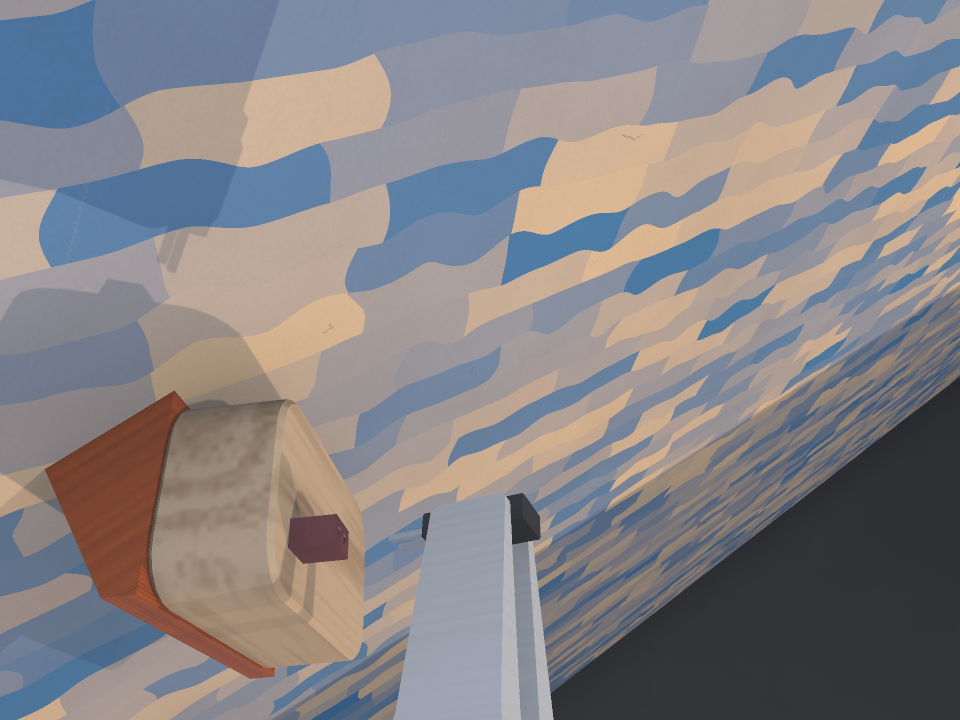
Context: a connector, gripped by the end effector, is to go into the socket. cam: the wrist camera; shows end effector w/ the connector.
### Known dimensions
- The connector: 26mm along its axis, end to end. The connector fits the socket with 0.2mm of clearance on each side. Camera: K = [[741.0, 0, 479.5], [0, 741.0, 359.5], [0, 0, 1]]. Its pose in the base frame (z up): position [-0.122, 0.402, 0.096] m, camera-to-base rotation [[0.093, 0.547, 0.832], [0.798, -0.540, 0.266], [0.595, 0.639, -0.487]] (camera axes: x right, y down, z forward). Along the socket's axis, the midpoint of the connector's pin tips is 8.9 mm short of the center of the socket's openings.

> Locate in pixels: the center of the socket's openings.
(342, 537)

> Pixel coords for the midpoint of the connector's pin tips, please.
(395, 543)

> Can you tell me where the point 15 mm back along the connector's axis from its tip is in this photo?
(473, 528)

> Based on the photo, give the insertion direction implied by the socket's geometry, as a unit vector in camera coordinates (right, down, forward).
[-0.99, 0.11, 0.04]

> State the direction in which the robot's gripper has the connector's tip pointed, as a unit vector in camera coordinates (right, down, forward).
[-0.92, 0.25, 0.30]

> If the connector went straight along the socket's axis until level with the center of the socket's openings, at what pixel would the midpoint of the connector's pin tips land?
(345, 548)

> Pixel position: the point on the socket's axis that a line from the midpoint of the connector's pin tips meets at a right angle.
(392, 532)

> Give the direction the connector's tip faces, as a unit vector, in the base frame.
[0.30, -0.79, -0.53]

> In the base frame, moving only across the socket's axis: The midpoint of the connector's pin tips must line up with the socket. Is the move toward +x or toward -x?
-x

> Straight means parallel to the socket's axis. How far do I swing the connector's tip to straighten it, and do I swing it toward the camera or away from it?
17°, toward the camera

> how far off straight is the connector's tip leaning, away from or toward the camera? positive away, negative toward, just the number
+17°

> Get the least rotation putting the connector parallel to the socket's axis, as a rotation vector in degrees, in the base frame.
[-1, 10, -15]

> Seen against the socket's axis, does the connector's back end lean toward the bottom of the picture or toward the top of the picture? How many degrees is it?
5 degrees up

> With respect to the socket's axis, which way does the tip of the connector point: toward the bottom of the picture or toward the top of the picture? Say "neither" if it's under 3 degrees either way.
down

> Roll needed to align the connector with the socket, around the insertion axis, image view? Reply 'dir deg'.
ccw 9

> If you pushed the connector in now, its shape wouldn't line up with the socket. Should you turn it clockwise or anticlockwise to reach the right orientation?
Turn it anticlockwise.

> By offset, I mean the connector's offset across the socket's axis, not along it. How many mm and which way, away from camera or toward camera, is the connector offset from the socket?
2 mm away from the camera.

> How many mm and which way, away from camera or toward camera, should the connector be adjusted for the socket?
2 mm toward the camera.

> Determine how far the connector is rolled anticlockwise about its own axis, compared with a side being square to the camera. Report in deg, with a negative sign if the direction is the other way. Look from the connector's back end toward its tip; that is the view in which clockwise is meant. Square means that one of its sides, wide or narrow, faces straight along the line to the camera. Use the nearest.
-31
